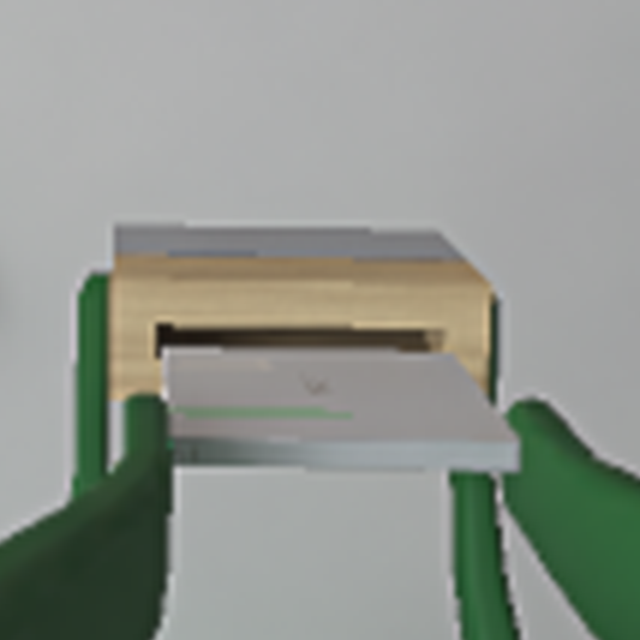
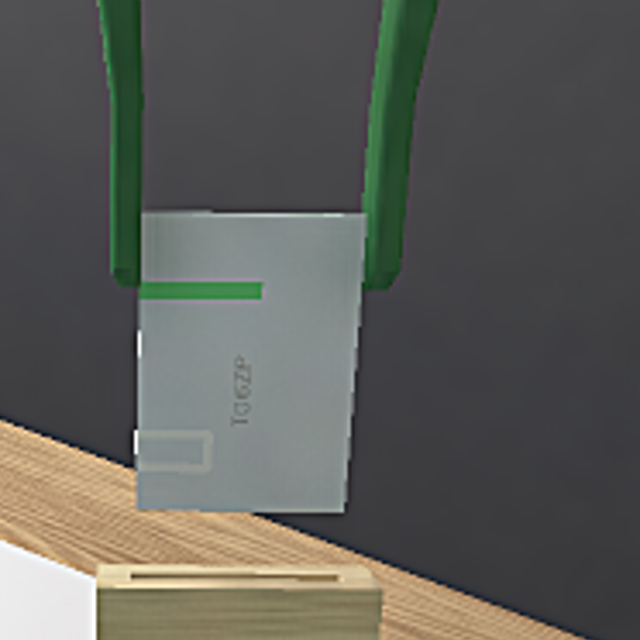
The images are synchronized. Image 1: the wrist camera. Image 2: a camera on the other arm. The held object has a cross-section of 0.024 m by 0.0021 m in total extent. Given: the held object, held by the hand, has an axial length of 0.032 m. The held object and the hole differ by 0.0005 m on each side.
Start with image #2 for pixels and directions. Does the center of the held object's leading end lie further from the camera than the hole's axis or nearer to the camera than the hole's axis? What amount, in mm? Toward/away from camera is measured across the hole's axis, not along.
0.0 mm
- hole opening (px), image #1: [299, 343]
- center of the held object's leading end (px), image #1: [307, 361]
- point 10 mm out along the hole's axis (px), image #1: [309, 367]
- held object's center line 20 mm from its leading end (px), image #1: [329, 415]
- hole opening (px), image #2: [235, 576]
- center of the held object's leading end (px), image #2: [239, 510]
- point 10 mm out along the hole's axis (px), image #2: [239, 492]
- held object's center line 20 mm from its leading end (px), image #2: [247, 330]
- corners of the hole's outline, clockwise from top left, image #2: [130, 572], [339, 574], [343, 581], [130, 578]
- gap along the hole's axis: 7.9 mm
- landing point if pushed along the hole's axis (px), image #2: [235, 576]
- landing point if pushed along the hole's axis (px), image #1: [299, 343]
